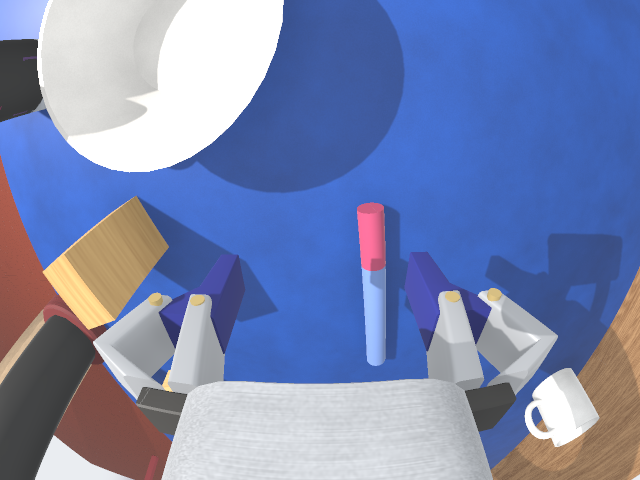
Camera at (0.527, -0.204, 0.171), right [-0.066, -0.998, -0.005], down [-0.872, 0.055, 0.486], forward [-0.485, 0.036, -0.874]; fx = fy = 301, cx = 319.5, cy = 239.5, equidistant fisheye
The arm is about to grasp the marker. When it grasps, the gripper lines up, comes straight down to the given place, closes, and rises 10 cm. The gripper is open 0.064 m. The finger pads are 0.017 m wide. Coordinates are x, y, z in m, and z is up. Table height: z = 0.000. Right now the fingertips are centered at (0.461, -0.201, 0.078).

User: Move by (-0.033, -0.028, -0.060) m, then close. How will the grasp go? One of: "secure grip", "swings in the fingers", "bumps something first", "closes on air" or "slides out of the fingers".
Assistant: closes on air
